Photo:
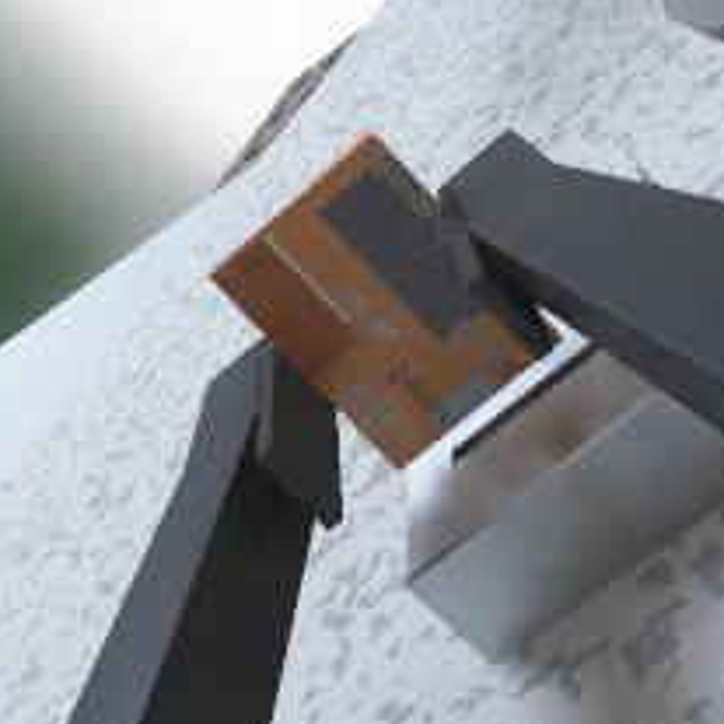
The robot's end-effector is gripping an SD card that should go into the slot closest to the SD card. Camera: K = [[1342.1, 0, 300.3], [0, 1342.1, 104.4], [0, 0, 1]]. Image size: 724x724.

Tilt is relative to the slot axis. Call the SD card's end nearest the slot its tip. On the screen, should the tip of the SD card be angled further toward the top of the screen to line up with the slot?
Yes
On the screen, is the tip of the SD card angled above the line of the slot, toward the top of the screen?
No
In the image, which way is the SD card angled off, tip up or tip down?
Tip down
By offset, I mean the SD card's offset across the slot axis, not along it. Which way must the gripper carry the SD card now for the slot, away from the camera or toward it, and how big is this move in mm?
Toward the camera, 3.8 mm.
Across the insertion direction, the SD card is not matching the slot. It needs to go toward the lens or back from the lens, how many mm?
Toward the lens, 3.8 mm.
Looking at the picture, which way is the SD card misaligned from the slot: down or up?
Down
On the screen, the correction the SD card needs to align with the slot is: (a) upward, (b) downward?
(a) upward
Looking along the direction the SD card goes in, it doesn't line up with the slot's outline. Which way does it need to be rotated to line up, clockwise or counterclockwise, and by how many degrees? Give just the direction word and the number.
clockwise 8
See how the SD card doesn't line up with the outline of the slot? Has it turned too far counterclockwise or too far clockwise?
counterclockwise
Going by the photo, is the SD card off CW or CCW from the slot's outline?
It's off 8° CCW.
